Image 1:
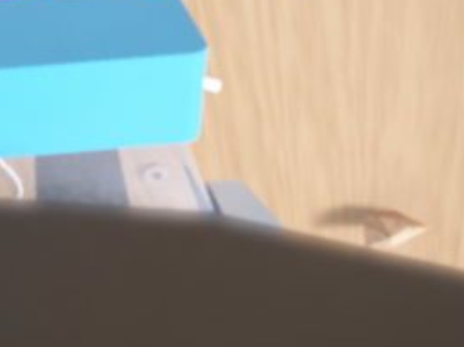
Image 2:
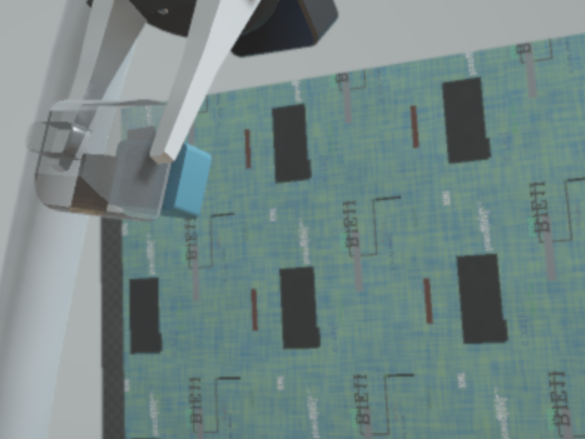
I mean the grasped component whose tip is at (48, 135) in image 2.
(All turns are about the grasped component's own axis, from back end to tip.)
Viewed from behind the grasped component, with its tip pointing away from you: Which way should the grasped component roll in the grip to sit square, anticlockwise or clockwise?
clockwise
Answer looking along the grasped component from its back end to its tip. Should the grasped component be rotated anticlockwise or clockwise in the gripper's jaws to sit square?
clockwise
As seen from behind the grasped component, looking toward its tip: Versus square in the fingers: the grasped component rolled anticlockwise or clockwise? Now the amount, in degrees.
anticlockwise, 6°
